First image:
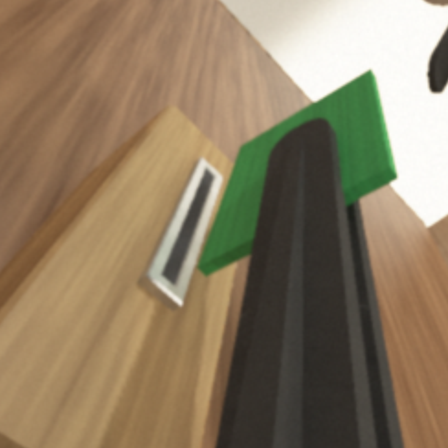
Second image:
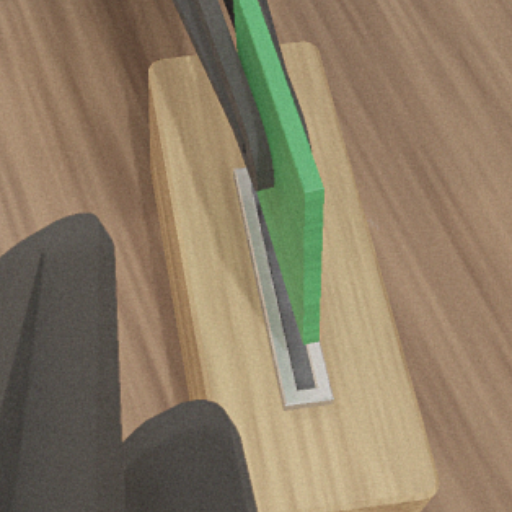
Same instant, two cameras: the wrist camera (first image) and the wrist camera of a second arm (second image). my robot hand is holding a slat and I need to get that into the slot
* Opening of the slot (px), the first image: (194, 215)
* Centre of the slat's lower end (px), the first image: (225, 199)
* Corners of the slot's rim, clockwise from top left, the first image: (206, 166), (215, 175), (175, 285), (162, 274)
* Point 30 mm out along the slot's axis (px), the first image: (281, 146)
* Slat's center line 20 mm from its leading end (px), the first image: (291, 162)
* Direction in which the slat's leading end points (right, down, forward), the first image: [-0.83, 0.47, 0.30]
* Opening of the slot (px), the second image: (281, 276)
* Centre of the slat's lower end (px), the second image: (278, 239)
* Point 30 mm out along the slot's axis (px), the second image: (298, 195)
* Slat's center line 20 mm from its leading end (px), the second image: (277, 174)
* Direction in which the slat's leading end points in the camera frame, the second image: [0.16, 0.52, 0.84]
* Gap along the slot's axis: 11 mm
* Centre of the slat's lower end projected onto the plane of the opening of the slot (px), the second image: (273, 266)
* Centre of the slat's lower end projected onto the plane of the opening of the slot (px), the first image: (195, 223)
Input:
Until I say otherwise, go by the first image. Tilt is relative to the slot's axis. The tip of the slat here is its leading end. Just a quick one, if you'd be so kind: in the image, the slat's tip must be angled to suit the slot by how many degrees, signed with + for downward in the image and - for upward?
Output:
+7.4°
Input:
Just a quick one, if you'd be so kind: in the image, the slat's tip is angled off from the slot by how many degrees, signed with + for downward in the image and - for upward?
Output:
-7.4°
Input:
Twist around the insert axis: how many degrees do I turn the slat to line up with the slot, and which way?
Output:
2.3°, clockwise
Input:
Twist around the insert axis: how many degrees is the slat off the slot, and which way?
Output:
2.3°, counterclockwise
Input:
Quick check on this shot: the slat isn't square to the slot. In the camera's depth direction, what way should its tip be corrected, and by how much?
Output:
Toward the camera, 4.5°
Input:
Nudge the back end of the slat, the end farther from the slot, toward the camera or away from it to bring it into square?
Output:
Away from it
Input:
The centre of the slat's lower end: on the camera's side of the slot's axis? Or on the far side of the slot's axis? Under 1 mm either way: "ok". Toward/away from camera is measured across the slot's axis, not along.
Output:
Camera's side
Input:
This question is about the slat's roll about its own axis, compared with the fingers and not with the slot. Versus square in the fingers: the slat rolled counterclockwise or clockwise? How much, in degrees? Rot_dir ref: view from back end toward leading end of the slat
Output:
1.9° clockwise
